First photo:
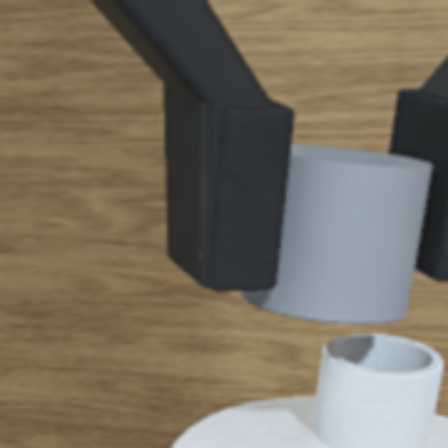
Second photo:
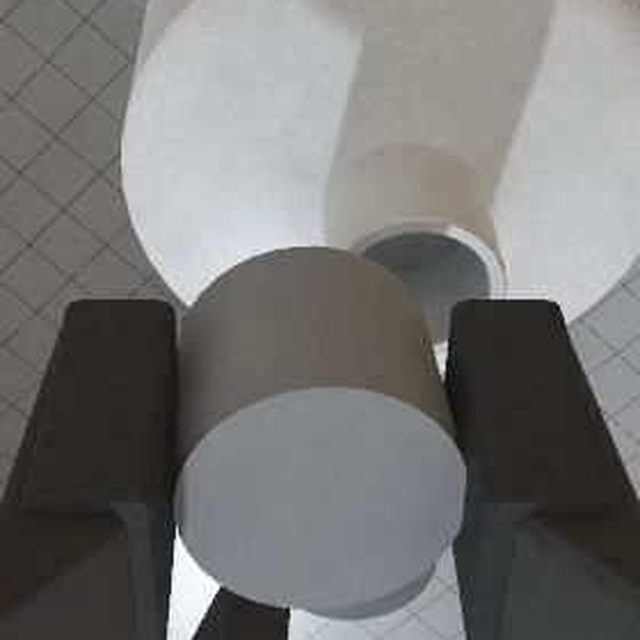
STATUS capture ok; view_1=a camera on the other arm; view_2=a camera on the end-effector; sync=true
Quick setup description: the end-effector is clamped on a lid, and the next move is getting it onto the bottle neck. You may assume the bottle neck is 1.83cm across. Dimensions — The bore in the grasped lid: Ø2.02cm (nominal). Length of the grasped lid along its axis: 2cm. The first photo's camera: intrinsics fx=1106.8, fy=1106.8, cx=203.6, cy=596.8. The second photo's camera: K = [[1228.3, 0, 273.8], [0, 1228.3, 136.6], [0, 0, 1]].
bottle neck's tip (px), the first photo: [383, 353]
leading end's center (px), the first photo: [323, 304]
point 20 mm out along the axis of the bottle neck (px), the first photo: [405, 218]
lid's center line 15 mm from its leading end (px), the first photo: [338, 194]
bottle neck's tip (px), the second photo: [416, 292]
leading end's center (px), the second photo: [303, 350]
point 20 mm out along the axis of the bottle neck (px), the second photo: [438, 440]
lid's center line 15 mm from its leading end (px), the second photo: [316, 460]
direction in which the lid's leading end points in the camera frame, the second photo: [-0.05, -0.46, 0.89]
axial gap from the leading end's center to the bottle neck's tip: 8 mm
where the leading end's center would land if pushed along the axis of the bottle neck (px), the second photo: [301, 294]
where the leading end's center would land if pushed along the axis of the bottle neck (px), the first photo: [316, 358]
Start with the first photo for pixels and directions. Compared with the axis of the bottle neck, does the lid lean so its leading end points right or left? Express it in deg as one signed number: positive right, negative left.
0
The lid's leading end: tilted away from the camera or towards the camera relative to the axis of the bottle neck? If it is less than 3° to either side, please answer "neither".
towards
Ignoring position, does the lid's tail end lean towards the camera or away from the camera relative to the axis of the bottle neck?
away
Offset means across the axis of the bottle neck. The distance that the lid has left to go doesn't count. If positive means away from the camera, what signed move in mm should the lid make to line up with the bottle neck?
+6 mm
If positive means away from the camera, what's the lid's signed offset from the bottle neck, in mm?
-6 mm
